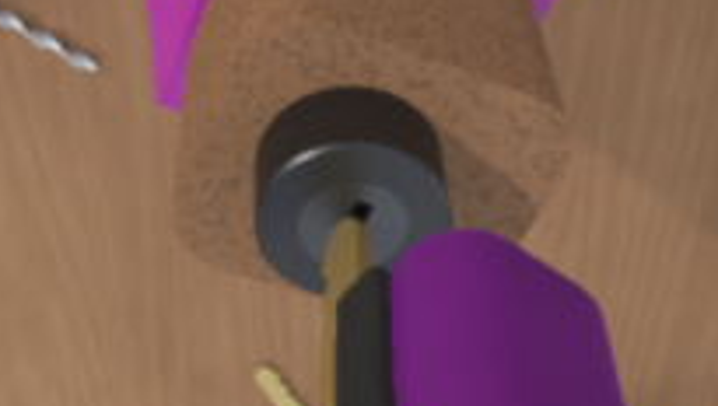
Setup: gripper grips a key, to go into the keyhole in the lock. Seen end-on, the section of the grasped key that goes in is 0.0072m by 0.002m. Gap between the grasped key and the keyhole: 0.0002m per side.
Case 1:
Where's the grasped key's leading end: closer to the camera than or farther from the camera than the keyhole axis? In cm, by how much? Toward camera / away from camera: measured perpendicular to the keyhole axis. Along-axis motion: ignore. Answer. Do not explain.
closer, 0.09 cm
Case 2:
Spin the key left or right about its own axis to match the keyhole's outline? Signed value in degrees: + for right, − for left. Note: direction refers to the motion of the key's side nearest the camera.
-14
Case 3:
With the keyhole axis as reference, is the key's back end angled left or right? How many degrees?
left, 2 degrees
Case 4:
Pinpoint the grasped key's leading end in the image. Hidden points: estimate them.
[344, 229]
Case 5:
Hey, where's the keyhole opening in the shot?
[353, 226]
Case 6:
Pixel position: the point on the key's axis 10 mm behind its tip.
[344, 280]
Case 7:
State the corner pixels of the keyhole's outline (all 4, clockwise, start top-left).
[357, 200], [375, 206], [349, 252], [332, 247]
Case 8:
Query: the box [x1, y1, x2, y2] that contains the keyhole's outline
[332, 200, 375, 252]
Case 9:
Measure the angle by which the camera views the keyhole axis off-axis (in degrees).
38 degrees
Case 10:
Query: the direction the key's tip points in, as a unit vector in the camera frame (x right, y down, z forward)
[-0.01, -0.65, 0.76]
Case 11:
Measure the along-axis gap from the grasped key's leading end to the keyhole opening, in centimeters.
0.15 cm
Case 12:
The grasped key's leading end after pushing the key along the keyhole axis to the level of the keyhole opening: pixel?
[343, 221]
